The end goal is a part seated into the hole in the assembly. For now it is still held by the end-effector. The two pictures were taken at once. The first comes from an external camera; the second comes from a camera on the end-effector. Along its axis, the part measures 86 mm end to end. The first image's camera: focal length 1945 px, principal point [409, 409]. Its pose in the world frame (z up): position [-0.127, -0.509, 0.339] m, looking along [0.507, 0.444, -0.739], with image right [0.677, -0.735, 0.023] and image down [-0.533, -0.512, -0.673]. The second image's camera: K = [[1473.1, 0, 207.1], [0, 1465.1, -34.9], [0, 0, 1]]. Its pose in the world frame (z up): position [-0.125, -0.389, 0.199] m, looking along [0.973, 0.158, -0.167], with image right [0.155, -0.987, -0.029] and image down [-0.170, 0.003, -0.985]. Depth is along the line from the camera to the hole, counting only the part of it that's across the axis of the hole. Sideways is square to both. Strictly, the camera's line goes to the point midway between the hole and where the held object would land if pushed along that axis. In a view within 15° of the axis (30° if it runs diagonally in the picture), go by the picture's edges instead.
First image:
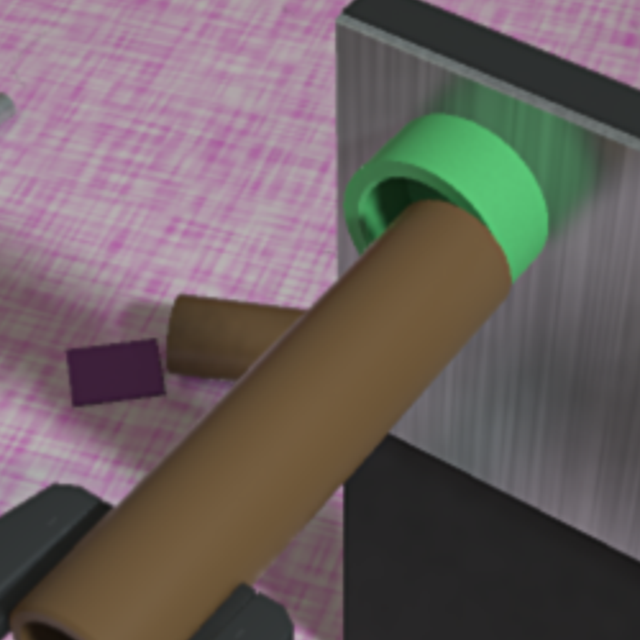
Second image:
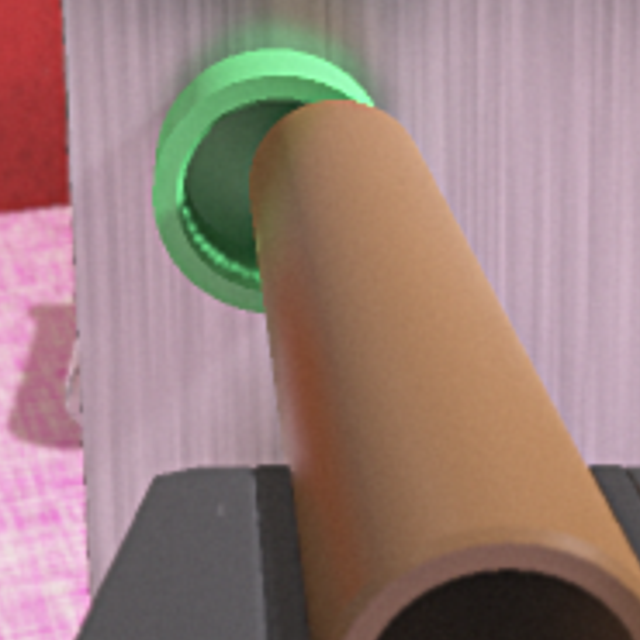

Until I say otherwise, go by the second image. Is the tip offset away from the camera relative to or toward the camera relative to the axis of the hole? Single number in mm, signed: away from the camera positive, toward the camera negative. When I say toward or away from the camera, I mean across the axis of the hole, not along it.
-0.4
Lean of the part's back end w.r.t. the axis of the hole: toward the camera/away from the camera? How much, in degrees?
0 deg
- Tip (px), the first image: [453, 256]
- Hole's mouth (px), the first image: [422, 241]
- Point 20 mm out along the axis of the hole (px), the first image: [344, 321]
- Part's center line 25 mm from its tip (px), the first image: [356, 361]
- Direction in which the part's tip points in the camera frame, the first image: [0.54, -0.62, 0.57]
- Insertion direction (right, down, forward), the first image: [0.55, -0.61, 0.57]
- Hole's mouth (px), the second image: [277, 196]
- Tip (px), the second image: [337, 184]
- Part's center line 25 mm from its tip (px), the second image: [364, 269]
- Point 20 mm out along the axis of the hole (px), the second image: [288, 261]
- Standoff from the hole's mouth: 1.7 mm
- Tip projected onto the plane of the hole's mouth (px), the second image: [335, 180]
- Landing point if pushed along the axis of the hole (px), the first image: [459, 250]
